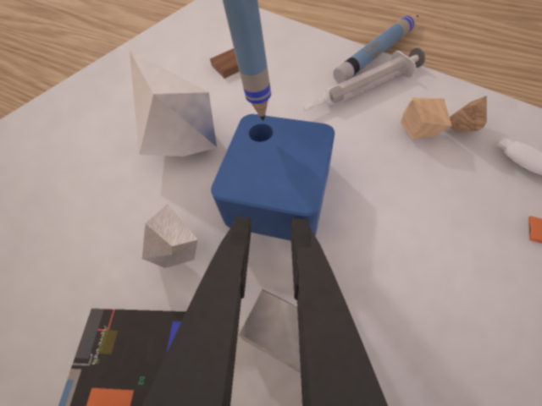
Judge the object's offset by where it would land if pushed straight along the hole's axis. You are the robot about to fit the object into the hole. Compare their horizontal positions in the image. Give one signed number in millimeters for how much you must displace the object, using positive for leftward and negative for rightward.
+2.3 mm
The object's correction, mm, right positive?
-2.3 mm
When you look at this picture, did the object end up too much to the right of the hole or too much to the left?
right
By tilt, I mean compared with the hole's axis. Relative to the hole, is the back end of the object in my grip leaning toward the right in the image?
No
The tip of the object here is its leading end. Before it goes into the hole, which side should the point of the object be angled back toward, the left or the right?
It should be angled back toward the left.
